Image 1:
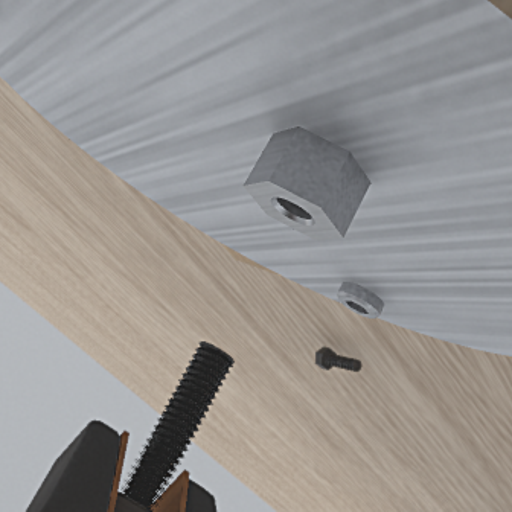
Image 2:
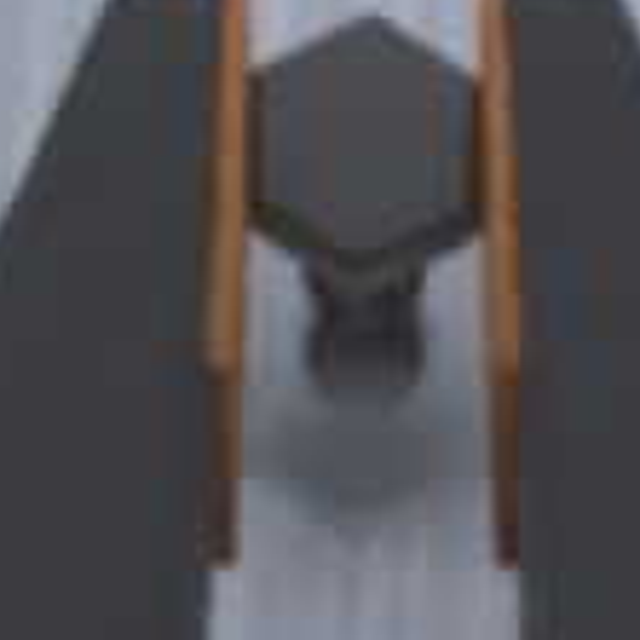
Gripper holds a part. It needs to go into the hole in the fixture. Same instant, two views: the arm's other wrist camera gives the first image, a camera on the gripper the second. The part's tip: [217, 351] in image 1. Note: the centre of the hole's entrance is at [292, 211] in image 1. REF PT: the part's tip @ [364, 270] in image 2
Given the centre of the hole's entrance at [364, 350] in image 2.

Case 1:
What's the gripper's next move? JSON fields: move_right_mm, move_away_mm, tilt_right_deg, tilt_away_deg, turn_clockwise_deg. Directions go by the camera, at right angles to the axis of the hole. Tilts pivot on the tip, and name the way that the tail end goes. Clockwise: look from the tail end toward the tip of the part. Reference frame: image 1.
{"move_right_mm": 0.0, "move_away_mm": 0.1, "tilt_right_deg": 0, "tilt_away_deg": 0, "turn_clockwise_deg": 0}
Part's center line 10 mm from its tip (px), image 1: [163, 452]
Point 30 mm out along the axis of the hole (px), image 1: [138, 498]
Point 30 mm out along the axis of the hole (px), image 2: [364, 170]
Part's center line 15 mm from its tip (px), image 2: [364, 169]
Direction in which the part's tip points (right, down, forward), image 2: [0.00, 0.30, 0.95]
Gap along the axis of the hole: 15.7 mm
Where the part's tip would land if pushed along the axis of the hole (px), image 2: [364, 354]
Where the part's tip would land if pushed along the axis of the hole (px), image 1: [293, 211]
